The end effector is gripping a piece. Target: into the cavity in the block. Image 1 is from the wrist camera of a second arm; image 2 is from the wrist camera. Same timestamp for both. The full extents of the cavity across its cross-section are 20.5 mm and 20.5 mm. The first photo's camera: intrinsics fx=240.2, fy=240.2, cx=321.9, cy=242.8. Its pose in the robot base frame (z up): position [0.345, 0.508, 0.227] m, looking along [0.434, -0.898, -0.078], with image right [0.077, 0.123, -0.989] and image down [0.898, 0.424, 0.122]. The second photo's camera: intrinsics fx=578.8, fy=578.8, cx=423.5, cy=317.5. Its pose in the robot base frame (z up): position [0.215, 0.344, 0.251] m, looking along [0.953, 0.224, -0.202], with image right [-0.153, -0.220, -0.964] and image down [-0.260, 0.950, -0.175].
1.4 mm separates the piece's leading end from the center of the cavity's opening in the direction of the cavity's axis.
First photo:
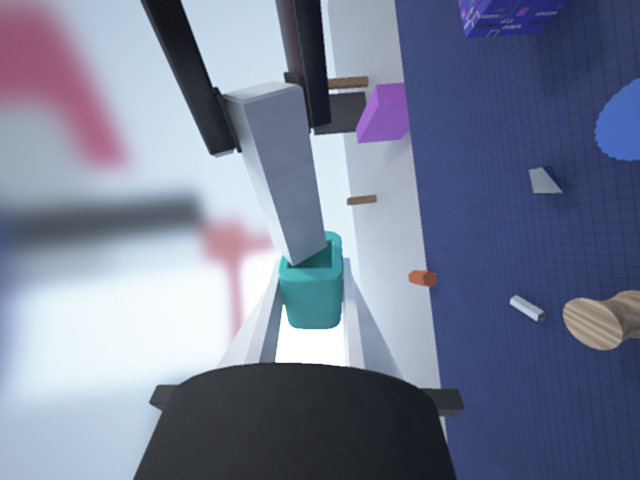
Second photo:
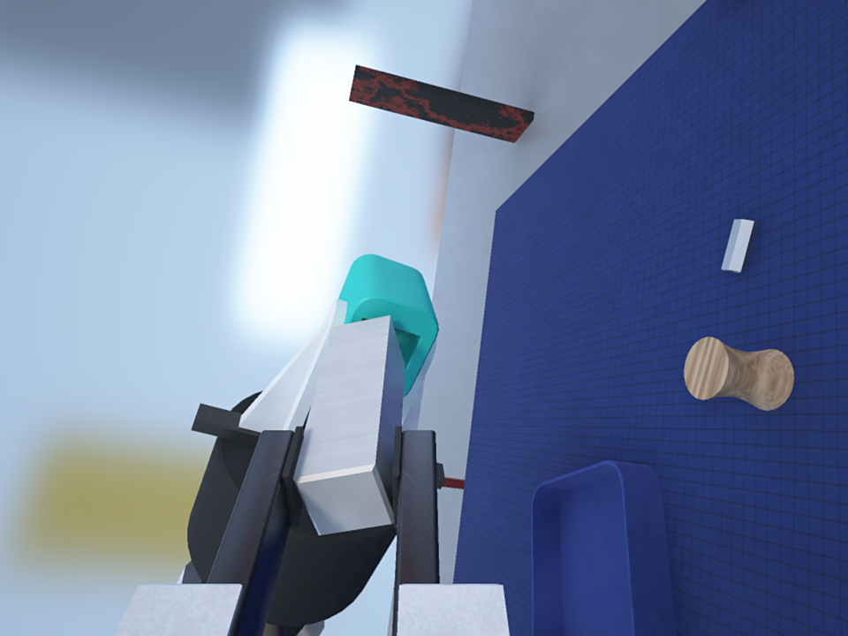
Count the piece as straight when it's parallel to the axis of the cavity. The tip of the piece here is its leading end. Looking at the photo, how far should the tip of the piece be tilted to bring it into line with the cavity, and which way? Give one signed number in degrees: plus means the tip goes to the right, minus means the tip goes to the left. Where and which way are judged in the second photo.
-7°
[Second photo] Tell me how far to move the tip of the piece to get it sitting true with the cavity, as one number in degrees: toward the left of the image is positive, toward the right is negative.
7°
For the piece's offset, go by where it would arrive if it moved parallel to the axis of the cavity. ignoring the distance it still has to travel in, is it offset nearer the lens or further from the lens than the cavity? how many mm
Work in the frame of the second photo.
nearer the lens, 5.2 mm
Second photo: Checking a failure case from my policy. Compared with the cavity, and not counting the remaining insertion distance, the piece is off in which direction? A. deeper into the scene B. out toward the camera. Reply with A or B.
B
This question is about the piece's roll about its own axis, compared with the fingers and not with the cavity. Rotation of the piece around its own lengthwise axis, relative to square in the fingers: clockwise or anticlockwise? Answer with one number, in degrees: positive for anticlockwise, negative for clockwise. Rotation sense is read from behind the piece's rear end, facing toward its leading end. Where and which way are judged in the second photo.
13
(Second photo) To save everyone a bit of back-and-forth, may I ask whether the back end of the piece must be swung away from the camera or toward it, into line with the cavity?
Toward
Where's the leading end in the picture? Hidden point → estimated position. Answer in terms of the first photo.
(300,247)
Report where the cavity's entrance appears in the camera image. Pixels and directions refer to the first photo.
(311,253)
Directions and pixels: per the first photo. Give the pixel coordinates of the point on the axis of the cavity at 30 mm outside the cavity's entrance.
(307,198)
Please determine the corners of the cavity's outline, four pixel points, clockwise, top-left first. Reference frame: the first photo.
(293,240), (331,240), (332,267), (287,267)
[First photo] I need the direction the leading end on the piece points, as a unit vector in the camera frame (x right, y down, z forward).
[0.12, 0.73, 0.67]
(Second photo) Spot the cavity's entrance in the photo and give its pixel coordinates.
(381,354)
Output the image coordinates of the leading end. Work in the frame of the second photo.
(369,344)
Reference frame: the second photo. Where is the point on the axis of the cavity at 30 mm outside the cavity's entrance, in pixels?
(387,406)
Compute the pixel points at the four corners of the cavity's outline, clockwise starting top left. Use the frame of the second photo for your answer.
(363,319), (421,337), (397,386), (342,370)
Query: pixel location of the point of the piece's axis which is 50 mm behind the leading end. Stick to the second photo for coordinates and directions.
(353,449)
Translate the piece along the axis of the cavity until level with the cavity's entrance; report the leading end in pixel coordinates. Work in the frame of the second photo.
(369,342)
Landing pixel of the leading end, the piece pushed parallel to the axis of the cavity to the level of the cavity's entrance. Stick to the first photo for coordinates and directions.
(300,249)
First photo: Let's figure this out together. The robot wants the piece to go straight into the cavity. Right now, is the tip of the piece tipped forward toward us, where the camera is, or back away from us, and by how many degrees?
Back away from us, 4 degrees.
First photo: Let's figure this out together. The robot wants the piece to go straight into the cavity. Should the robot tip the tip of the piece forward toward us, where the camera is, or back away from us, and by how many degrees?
Forward toward us, 4 degrees.
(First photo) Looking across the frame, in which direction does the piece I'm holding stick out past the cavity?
To the left.
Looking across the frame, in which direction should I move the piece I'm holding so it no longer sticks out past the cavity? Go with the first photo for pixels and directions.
To the right.
